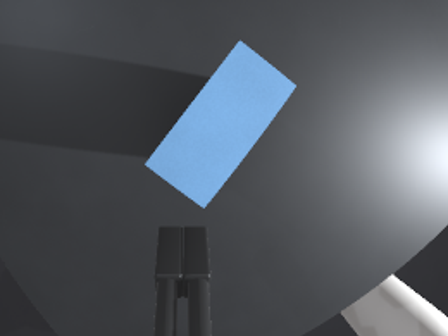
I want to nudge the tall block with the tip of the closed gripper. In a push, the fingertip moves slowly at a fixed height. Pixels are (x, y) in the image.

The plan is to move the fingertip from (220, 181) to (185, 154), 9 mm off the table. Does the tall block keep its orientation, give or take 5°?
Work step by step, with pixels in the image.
In the image, it goes mostly left.
The center of mass is at (209, 121). Projected to the push's height, it's at (203, 120).
The push's line passes below the center of mass.
Pushing left, below the center of mass, turns it clockwise.
Answer: No.
